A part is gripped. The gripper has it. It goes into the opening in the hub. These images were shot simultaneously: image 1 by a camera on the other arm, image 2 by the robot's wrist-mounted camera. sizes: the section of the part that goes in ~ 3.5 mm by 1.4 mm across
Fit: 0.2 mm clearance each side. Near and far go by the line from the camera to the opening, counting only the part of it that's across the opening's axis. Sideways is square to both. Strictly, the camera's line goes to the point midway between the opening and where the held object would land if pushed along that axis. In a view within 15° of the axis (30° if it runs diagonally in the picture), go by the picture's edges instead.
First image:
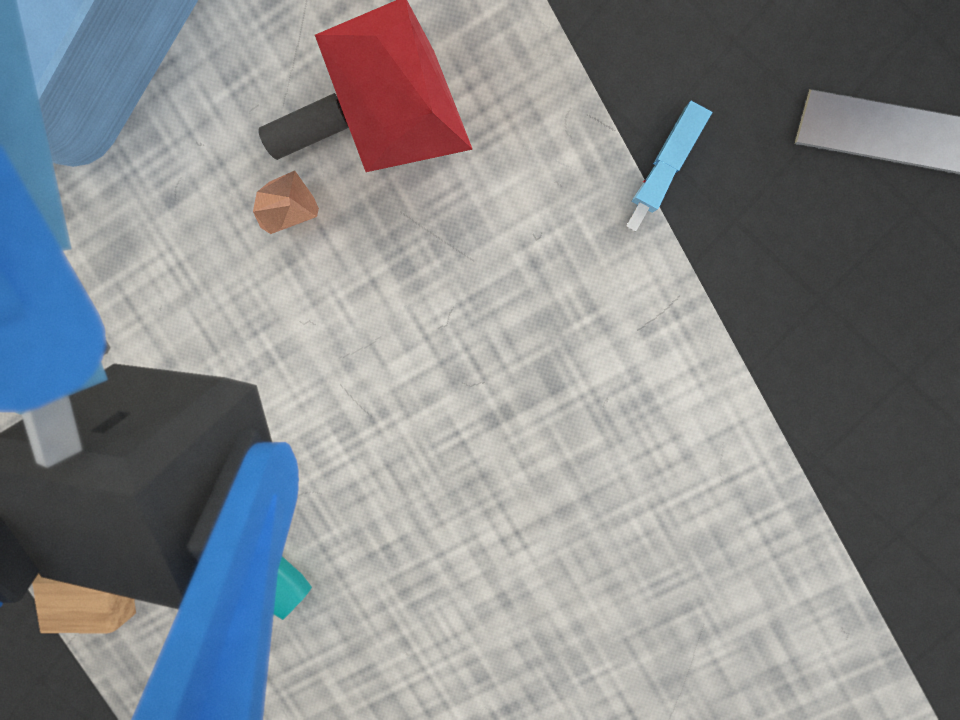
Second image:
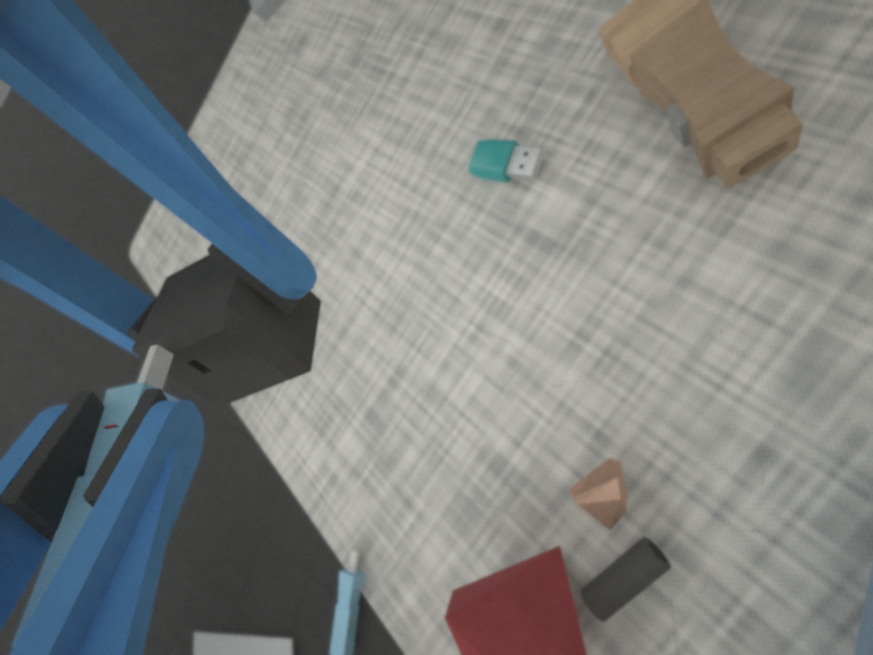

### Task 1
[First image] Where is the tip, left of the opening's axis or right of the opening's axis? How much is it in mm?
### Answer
5.4 mm left
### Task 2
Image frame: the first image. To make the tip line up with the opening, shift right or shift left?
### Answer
Right
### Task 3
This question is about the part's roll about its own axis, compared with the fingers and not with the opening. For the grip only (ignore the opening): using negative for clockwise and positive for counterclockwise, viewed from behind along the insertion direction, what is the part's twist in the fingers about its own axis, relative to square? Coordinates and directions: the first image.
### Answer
17°
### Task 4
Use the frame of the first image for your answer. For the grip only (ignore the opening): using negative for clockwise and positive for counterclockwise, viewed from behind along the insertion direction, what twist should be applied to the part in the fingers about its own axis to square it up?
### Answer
-17°
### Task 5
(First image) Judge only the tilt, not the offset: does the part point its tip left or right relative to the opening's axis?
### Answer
Left
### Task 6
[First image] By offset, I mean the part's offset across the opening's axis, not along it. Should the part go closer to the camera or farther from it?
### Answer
Farther
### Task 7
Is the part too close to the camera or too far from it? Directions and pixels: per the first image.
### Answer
Too close
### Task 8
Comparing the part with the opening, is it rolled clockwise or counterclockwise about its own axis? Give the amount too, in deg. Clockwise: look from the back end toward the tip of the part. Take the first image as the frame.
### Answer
8° clockwise
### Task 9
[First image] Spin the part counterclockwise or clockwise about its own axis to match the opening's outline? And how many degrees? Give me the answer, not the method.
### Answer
8° counterclockwise
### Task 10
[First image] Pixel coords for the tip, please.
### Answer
(60, 457)
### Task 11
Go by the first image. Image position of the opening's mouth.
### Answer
(111, 422)
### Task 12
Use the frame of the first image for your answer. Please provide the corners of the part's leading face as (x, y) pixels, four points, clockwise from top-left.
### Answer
(36, 463), (72, 446), (82, 450), (46, 468)
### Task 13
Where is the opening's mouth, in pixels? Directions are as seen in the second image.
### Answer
(199, 366)
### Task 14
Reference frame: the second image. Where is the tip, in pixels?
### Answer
(162, 350)
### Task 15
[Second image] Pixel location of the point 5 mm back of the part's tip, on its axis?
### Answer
(153, 376)
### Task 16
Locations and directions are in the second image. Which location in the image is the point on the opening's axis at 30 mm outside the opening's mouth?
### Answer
(138, 542)
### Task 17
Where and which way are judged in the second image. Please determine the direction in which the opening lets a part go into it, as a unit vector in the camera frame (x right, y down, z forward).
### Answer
[-0.06, -0.74, 0.67]
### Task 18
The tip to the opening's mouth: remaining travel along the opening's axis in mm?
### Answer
0.7 mm
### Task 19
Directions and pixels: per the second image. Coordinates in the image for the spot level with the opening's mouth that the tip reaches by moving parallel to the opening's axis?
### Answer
(163, 347)
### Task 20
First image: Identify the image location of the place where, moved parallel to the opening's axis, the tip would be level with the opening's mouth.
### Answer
(62, 462)
